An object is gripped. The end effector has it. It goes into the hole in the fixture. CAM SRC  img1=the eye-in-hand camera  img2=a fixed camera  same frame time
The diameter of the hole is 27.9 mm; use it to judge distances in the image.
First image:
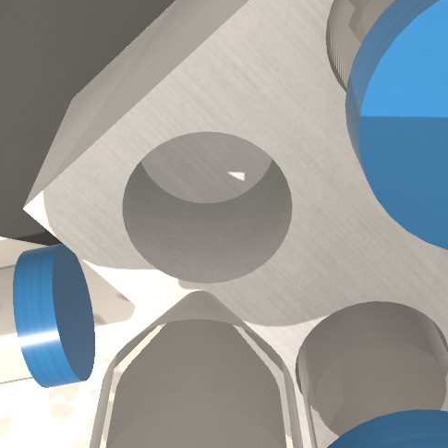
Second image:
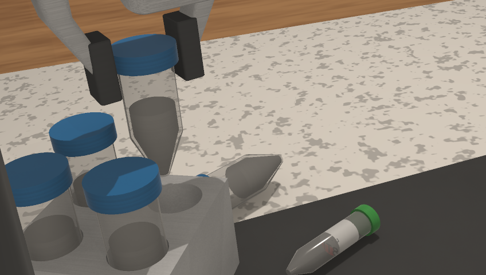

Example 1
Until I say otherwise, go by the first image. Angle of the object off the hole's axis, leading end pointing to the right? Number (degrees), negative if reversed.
0.6

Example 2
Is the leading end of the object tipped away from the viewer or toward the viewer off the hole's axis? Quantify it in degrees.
away, 1.8°

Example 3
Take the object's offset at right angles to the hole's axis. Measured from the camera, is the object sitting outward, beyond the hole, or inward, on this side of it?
Outward

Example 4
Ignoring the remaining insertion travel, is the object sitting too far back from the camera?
Yes.
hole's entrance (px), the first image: [207, 210]
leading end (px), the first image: [200, 308]
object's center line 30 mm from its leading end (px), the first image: [197, 433]
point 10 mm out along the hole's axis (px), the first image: [207, 240]
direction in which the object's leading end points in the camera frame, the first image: [-0.01, -0.38, 0.93]
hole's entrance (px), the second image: [174, 197]
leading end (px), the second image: [163, 173]
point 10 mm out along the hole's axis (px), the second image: [171, 180]
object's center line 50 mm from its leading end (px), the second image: [148, 84]
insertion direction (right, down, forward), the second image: [0.11, 0.89, 0.45]
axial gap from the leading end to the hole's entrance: 0.7 cm
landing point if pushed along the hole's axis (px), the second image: [165, 185]
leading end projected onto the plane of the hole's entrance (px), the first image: [200, 284]
